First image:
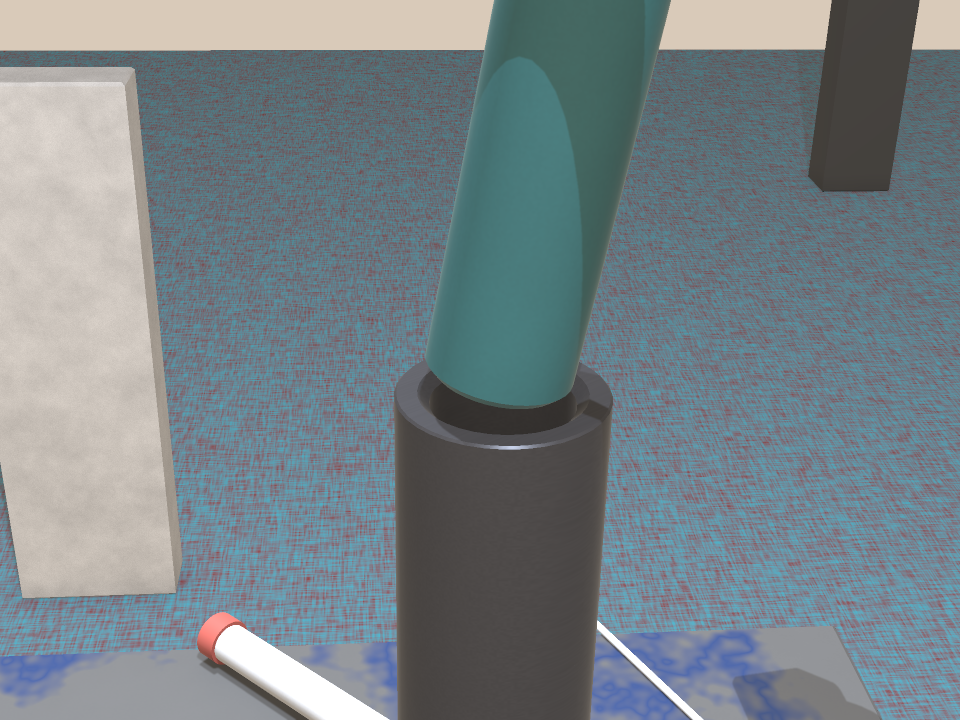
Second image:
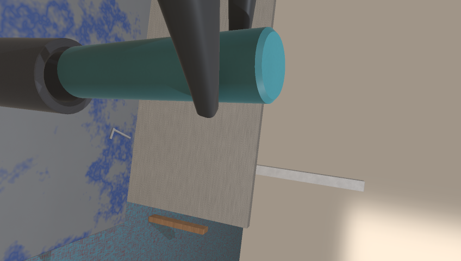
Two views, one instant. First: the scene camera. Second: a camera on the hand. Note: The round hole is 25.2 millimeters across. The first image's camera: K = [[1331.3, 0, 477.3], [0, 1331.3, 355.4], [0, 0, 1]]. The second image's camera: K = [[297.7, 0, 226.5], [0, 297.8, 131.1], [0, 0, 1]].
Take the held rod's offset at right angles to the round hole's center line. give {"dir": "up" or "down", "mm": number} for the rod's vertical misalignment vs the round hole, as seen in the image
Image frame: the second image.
{"dir": "up", "mm": 3}

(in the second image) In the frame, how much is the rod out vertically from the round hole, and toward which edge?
3 mm, toward the top edge

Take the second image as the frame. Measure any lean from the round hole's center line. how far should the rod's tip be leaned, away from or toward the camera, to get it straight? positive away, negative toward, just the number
-9.3°

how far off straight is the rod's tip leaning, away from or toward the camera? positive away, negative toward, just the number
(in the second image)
+9.3°

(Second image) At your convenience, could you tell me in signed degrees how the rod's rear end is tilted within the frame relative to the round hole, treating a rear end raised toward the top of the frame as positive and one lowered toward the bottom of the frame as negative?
+3.1°

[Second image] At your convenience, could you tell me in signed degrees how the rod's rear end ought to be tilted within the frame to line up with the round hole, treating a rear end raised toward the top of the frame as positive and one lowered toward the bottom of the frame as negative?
-3.1°

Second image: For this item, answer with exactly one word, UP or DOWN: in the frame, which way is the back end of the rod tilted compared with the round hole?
UP

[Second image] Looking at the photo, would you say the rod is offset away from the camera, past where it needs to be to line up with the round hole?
Yes

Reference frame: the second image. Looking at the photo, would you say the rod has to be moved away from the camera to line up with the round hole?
No

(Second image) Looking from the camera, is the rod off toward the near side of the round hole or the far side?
Far side
